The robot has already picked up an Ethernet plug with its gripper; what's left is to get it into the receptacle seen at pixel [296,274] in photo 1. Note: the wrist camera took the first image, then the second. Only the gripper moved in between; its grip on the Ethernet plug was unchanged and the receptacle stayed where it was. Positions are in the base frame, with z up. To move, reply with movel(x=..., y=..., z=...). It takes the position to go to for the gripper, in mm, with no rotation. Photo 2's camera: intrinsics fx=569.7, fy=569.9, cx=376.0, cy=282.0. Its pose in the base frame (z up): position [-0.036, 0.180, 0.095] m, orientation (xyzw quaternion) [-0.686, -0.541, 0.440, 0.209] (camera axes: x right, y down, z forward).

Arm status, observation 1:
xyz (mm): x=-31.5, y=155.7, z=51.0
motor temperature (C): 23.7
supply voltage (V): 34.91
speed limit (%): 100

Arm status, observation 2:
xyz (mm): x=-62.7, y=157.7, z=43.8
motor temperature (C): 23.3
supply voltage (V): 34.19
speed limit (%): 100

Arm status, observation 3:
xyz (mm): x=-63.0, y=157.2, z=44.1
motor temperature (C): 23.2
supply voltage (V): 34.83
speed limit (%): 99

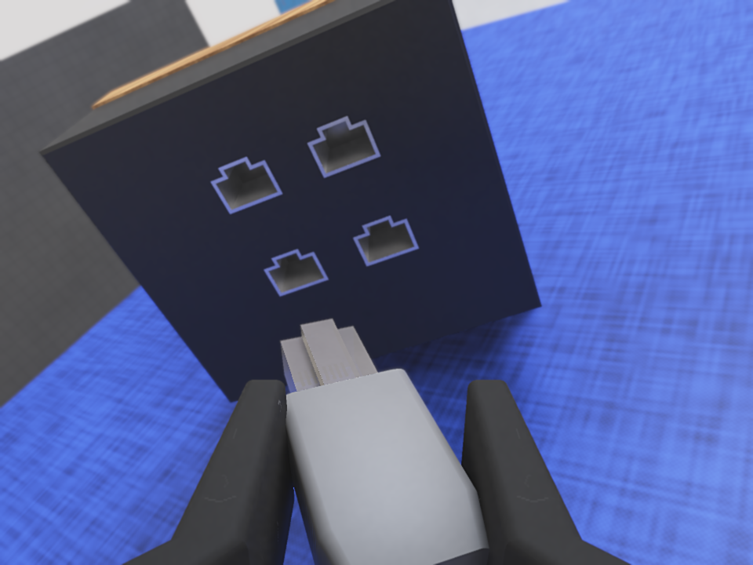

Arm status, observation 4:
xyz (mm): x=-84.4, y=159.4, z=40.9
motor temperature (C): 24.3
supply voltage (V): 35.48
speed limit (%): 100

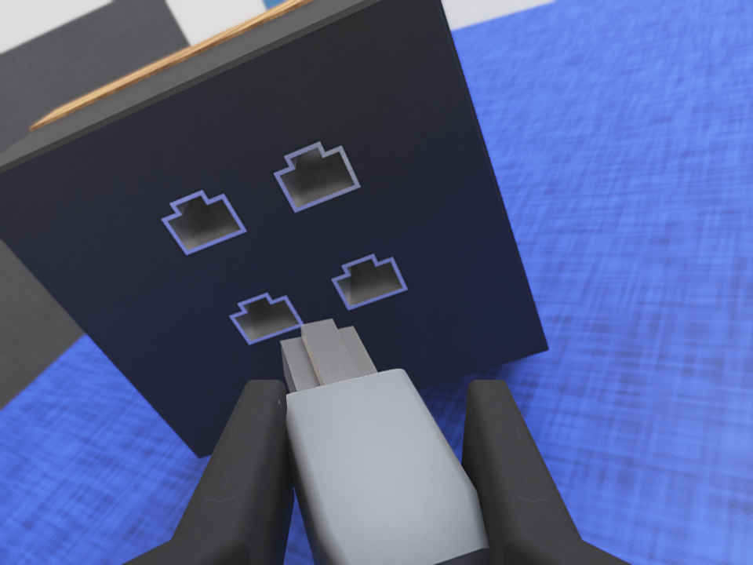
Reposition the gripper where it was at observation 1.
movel(x=-31.5, y=155.7, z=51.0)
